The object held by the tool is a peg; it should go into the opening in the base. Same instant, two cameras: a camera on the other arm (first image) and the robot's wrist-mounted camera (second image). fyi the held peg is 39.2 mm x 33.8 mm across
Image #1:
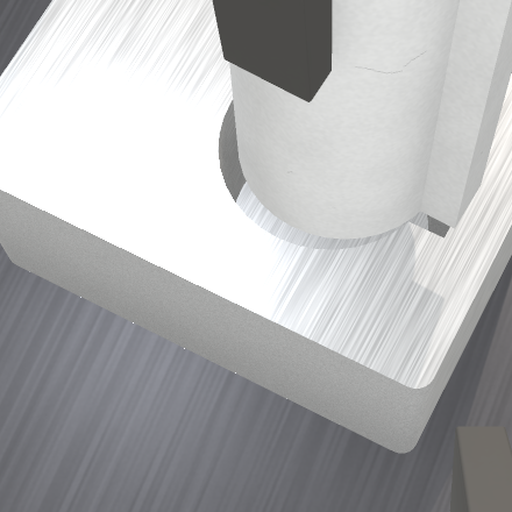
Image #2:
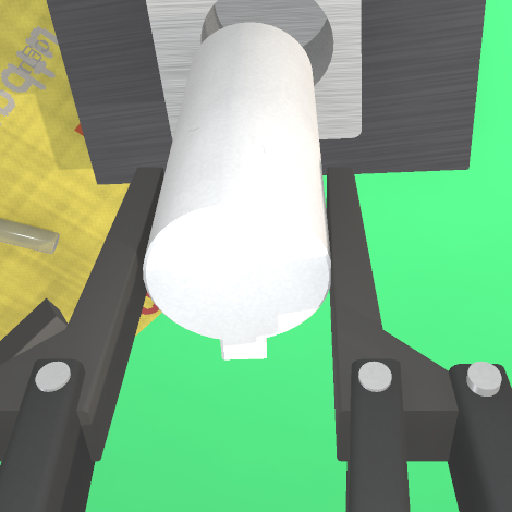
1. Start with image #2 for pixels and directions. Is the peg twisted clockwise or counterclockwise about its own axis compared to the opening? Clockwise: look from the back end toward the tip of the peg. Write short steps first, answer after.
Across its tip, its midline runs from (193, 79) to (310, 76)
Matched to the opening, that would run from (193, 81) to (309, 74)
So it's rolled about 3° clockwise
Final answer: Clockwise

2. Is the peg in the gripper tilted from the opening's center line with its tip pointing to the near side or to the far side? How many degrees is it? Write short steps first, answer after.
If it were straight, the peg would be seen about 29° from end-on
It's seen about 28° from end-on
Its back end leans 29 - 28 = 1° to the near side, so its tip points to the far side
Final answer: Far side, 1°

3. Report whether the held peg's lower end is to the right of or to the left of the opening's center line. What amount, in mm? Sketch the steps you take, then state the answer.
Tip at (251, 77), opening at (267, 45)
Gap along the axis ≈ 11.2 mm
Pushed straight in, it lands at (254, 59)
Its miss has a component of 11.0 px left
Scale that way ≈ 3.47 px/mm
Offset = 11.0 / 3.47 = 3.2 mm
Final answer: Left, 3.2 mm

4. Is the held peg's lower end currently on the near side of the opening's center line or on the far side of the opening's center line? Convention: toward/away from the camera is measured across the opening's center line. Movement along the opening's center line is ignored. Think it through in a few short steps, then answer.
Image #2: tip at (251, 77), opening at (267, 45)
Image #1: tip at (343, 145), opening at (330, 146)
Let g be the gap along the axis, d the offset away from image #2's camera, and s the offset to the right in image #2
s ≈ -3.2 mm
In image #2 it looks 9.5 mm out along the axis: 0.44 g + 0.9 d + 0.02 s = 9.5
In image #1 it looks 0.2 mm out along the axis: 0.47 g - 0.55 d + 0.69 s = 0.2
Solving: g = 11.2 mm, d = 5.2 mm
Final answer: Far side

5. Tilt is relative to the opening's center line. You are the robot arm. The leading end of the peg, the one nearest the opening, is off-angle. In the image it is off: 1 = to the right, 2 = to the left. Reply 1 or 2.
2

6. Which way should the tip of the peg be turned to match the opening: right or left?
Right
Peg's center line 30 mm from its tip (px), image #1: (350, 35)
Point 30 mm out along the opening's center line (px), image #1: (331, 50)
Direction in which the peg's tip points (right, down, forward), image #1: [-0.02, 0.36, 0.93]
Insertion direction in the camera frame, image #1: [0.00, 0.33, 0.94]
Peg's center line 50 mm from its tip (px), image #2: (244, 190)
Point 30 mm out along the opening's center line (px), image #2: (261, 97)
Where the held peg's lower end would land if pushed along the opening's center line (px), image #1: (342, 176)
